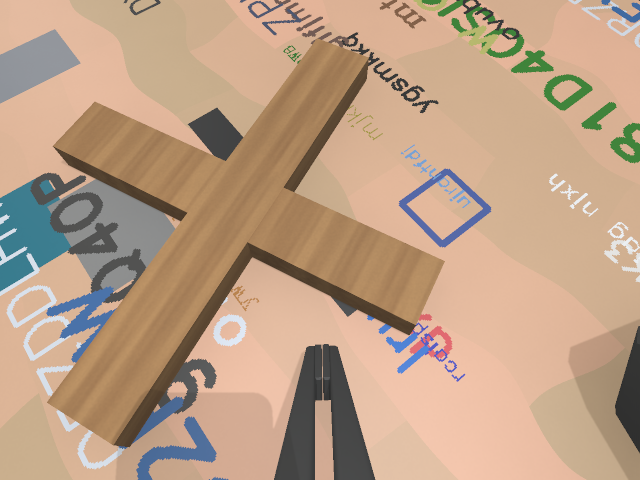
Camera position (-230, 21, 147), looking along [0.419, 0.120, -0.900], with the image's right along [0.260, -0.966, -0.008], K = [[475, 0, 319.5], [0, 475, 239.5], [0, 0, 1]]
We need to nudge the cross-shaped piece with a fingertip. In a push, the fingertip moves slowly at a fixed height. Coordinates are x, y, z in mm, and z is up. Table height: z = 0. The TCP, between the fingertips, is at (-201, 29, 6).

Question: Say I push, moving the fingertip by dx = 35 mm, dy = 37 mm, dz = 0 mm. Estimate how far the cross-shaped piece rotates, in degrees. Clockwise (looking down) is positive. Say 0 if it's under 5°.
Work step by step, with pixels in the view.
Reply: The push goes from (322, 354) to (243, 223).
In the view, it goes mostly up.
The center of mass is at (238, 208).
The push's line passes through the center of mass.
Pushing up, through the center of mass, slides it with almost no turn.
Answer: 0
